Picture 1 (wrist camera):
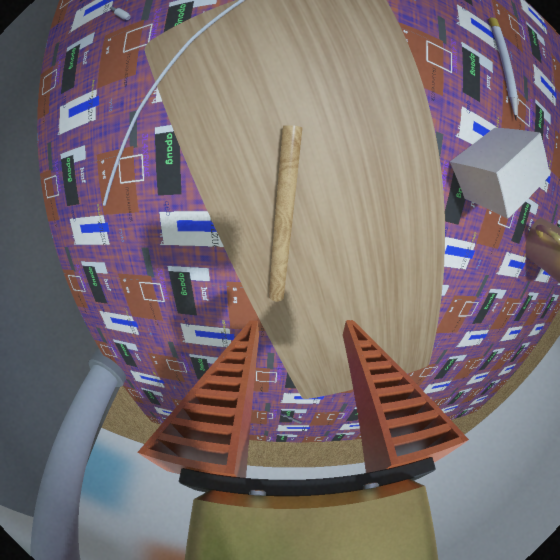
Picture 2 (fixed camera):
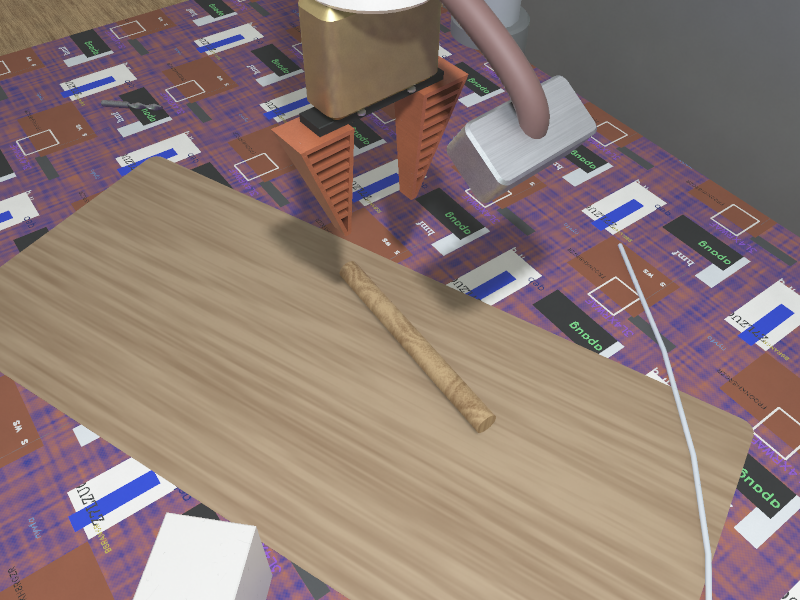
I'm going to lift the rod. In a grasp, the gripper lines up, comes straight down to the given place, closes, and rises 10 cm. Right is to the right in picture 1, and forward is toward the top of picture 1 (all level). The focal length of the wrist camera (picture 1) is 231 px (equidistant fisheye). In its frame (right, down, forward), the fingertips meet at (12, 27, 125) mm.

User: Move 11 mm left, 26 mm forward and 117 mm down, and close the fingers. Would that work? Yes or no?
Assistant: Yes

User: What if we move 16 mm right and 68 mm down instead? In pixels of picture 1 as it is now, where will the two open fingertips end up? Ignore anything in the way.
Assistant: (286, 269) and (345, 269)

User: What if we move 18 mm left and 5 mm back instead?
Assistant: (227, 333) and (311, 334)

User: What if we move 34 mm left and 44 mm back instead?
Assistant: (214, 371) and (282, 374)

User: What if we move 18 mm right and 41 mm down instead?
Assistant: (289, 287) and (356, 287)
